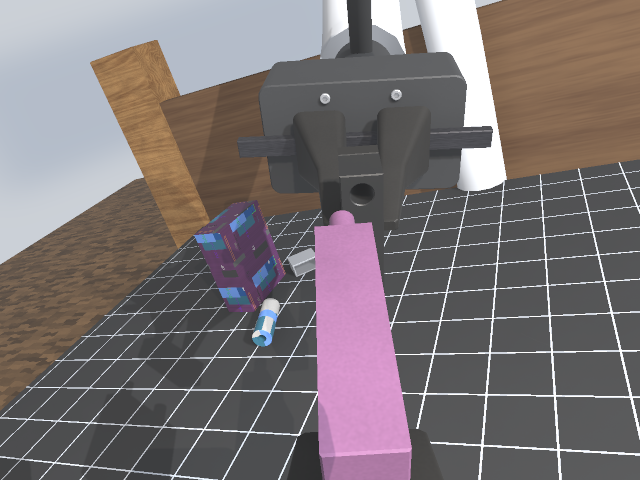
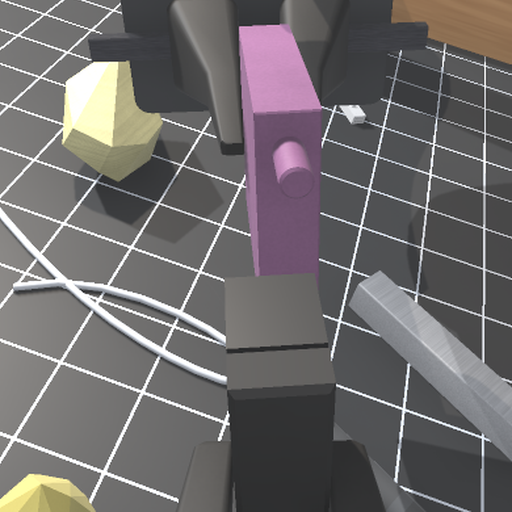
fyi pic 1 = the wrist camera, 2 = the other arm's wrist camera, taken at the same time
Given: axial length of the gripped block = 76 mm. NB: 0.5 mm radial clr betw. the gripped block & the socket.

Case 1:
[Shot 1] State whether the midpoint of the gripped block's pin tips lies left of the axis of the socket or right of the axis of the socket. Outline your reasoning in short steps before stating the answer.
Tip at (345, 272), socket at (363, 243)
Gap along the axis ≈ 25.5 mm
Pushed straight in, it lands at (342, 227)
Its miss has a component of 19.8 px left
Scale that way ≈ 2.86 px/mm
Offset = 19.8 / 2.86 = 6.9 mm
Answer: left

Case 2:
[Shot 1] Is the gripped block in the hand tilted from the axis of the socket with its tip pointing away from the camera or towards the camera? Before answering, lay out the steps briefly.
Tip at (345, 272)
50 mm back along its center line: (358, 414)
If it were straight, that would be at (353, 409)
The difference has a component of 5.9 px away from the camera
At about 2.82 px/mm, that's 5.9 / 2.82 = 2.1 mm
Its rear end leans asin(2.1 / 50) = 2° that way, so its tip points towards the camera
Answer: towards

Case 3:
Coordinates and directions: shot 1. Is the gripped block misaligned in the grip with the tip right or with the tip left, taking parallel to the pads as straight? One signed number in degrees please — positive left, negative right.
+2

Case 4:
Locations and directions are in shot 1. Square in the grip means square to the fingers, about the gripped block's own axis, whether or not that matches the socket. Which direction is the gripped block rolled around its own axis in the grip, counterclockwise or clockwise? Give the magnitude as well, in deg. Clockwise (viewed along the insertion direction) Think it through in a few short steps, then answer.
Across its tip, its midline runs from (333, 273) to (356, 271)
Square in the fingers, that would run from (333, 273) to (356, 271)
So it's rolled about 0°
Answer: 0°

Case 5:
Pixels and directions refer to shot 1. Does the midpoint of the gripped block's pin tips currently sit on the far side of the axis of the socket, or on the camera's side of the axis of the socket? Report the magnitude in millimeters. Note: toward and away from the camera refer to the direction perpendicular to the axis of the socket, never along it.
camera's side, 7.4 mm

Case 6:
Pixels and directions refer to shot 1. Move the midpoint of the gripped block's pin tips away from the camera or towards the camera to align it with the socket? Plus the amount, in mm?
away, 7.4 mm

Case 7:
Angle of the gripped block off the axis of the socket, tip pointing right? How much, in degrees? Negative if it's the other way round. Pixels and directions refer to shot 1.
-1
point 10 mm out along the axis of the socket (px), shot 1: (365, 259)
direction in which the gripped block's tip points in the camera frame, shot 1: [-0.02, -0.59, 0.80]
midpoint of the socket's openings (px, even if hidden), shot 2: (272, 388)
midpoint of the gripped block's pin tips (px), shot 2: (297, 266)
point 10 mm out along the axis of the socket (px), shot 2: (268, 347)
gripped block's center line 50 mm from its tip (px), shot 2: (274, 156)
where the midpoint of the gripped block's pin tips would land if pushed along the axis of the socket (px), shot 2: (312, 357)
